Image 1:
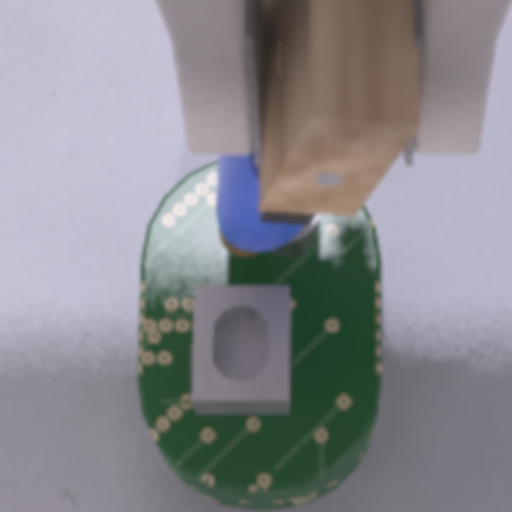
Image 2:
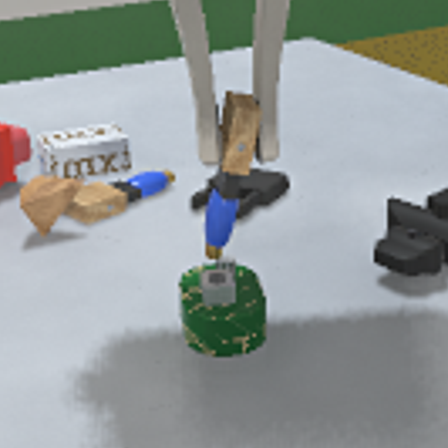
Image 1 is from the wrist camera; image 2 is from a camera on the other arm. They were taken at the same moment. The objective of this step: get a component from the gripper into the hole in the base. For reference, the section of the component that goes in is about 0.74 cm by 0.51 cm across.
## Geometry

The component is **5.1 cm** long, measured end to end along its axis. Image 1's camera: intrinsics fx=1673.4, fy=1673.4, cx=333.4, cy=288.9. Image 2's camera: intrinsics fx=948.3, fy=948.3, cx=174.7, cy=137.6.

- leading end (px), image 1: [242, 222]
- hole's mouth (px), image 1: [240, 343]
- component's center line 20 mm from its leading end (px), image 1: [281, 152]
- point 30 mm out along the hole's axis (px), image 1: [221, 255]
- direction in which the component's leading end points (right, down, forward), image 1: [-0.22, 0.28, 0.93]
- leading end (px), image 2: [212, 255]
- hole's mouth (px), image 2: [217, 278]
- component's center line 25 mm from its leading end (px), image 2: [227, 182]
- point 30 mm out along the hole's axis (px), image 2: [213, 187]
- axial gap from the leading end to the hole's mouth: 1.9 mm
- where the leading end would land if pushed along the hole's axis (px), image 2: [212, 260]
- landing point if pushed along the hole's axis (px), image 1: [243, 228]

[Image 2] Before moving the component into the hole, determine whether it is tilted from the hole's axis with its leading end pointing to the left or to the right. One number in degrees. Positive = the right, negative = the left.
-12.8

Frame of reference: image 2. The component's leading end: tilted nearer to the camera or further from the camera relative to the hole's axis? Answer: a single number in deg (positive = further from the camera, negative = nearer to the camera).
-2.1

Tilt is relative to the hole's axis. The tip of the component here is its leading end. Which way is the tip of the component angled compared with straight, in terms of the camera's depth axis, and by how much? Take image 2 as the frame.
Toward the camera, 2.1°

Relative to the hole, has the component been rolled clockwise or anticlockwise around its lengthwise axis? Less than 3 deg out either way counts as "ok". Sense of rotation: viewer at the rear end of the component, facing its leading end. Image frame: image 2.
ok

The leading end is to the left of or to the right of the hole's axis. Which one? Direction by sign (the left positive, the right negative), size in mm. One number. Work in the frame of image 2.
1.1

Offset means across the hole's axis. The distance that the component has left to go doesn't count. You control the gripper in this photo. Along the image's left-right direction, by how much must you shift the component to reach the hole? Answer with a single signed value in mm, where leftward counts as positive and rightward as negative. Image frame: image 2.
-1.1 mm

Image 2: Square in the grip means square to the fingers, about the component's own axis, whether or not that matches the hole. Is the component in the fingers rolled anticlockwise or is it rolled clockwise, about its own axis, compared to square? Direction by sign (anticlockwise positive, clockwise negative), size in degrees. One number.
0.1

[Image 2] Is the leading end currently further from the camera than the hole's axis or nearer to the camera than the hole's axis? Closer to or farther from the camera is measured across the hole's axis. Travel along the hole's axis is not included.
further

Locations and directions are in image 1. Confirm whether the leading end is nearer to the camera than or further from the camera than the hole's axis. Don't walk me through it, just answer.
further

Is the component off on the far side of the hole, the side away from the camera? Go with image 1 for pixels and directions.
Yes
